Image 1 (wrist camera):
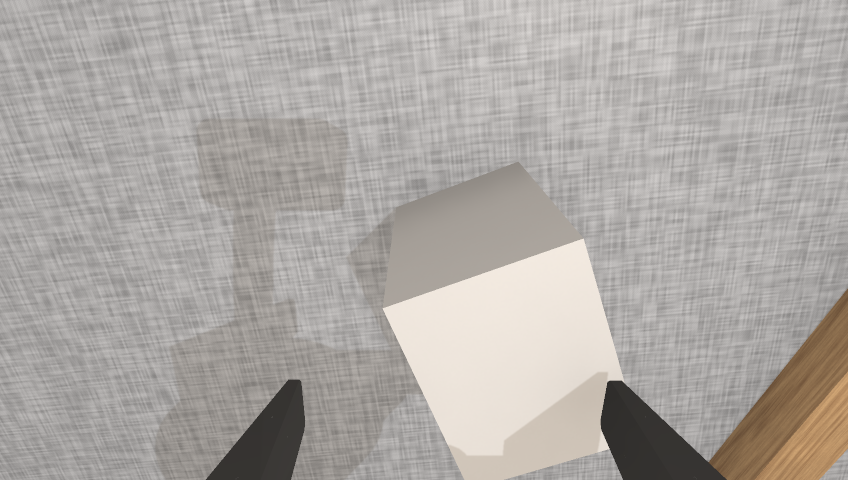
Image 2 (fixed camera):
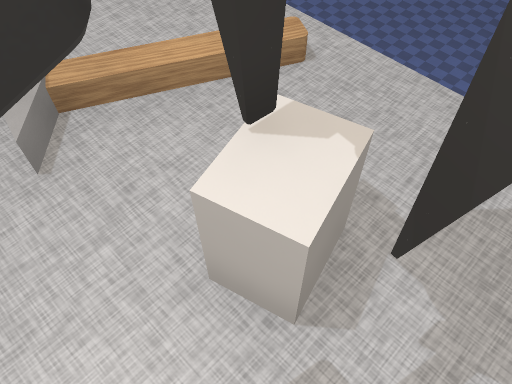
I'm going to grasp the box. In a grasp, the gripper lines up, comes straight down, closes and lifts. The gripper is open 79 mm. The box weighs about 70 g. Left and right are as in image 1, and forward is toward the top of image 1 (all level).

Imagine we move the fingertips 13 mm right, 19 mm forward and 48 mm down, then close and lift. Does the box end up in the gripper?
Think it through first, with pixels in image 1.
Open fingertips: [366, 258] and [599, 260]
Their height above the table: 38 mm
Way in: clear.
The fingers overlap it by 44 mm from their tips.
Width at the pads: 61 mm
Once gripped, the pads press on it about 10° from head-on.
Weight: about 70 g
Center of mass: [497, 303], 17 mm horizontally from the middle of where it's gripped
The pads can hold that.
Answer: Yes

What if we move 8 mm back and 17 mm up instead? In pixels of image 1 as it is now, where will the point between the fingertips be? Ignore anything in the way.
[458, 477]

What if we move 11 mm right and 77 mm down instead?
[468, 273]

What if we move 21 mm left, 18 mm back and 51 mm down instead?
[386, 347]

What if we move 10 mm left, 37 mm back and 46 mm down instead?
[417, 399]

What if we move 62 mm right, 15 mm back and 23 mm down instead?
[641, 388]

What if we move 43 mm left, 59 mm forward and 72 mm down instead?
[321, 130]

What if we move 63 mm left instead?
[212, 403]
